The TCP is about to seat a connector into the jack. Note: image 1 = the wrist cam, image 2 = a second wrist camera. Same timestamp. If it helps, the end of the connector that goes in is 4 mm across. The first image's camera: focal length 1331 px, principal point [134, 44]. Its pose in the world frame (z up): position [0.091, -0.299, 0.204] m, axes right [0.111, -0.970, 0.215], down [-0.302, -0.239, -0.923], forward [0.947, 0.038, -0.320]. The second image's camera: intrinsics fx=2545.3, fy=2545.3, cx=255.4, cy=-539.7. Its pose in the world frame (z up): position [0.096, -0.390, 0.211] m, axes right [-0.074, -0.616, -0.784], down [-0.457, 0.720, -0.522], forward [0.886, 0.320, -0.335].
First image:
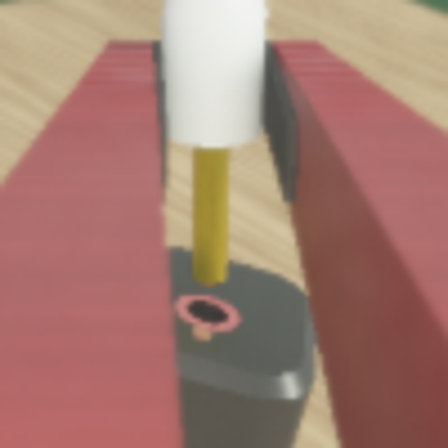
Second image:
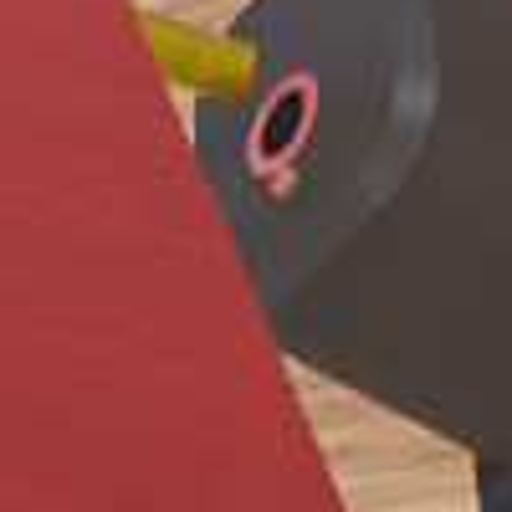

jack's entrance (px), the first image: [207, 312]
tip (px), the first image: [209, 280]
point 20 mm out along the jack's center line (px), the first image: [251, 148]
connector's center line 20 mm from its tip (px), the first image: [212, 111]
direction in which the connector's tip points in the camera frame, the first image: [0.00, 0.96, 0.29]
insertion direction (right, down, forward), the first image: [-0.21, 0.92, 0.32]
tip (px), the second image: [250, 76]
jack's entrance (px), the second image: [282, 123]
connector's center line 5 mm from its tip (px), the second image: [181, 53]
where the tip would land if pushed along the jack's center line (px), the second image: [273, 89]
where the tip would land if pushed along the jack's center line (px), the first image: [205, 295]

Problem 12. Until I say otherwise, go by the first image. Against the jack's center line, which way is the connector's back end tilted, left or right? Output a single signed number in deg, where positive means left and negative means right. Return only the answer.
+12.6

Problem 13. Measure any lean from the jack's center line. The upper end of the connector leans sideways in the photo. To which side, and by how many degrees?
Left, 12.6°

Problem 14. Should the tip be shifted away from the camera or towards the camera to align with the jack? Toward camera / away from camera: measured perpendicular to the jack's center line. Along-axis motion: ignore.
towards

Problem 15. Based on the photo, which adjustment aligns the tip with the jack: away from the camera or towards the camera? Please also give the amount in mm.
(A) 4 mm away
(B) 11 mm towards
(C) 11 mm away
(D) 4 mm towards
D

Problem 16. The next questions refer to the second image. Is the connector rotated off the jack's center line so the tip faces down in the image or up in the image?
up

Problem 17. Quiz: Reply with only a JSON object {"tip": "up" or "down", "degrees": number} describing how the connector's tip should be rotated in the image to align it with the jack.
{"tip": "down", "degrees": 10.0}
